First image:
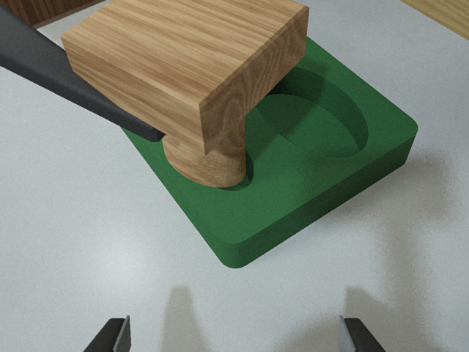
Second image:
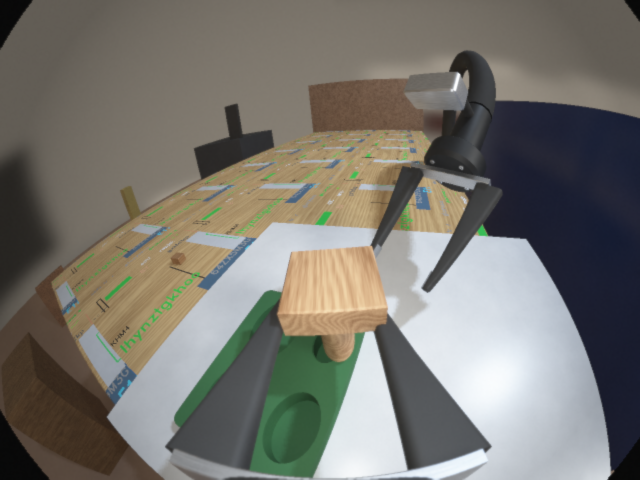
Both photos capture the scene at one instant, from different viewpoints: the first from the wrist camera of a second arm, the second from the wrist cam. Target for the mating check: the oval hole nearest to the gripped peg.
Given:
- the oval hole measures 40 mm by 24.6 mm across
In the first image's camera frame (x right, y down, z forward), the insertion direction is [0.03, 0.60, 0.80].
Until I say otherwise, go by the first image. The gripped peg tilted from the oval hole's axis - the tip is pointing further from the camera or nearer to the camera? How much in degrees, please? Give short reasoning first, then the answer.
Tip at (204, 158)
50 mm back along its center line: (192, 65)
If it were straight, that would be at (192, 65)
The difference has a component of 0.0 px further from the camera
At about 1.92 px/mm, that's 0.0 / 1.92 = 0.0 mm
Its rear end leans asin(0.0 / 50) = 0° that way
Answer: 0 deg
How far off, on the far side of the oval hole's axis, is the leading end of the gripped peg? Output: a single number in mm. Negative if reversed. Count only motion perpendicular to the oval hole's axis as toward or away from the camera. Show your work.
The first image: tip at (204, 158), oval hole at (218, 155)
The second image: tip at (338, 340), oval hole at (330, 341)
Let g be the gap along the axis, d the offset away from the first image's camera, and s the offset to the right in the first image
s ≈ -6.2 mm
In the first image it looks -0.5 mm out along the axis: 0.64 g + 0.77 d + 0.02 s = -0.5
In the second image it looks -0.3 mm out along the axis: 0.55 g - 0.49 d + 0.68 s = -0.3
Solving: g = 3.8 mm, d = -3.7 mm
Answer: -3.7
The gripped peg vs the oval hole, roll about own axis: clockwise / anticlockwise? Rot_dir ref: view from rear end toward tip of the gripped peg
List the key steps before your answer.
Across its tip, its midline runs from (169, 138) to (241, 179)
Matched to the oval hole, that would run from (180, 130) to (230, 189)
So it's rolled about 19° anticlockwise
Answer: anticlockwise
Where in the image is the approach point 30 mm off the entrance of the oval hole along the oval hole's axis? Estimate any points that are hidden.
(214, 106)
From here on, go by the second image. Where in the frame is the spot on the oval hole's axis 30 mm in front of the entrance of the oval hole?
(326, 318)
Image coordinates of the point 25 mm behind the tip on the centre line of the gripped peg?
(336, 321)
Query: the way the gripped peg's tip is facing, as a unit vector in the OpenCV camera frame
[0.09, 0.87, 0.49]
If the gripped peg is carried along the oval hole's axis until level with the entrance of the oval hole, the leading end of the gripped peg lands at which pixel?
(338, 342)
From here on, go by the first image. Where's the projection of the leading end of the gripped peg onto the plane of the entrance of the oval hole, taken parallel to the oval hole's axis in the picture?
(205, 164)
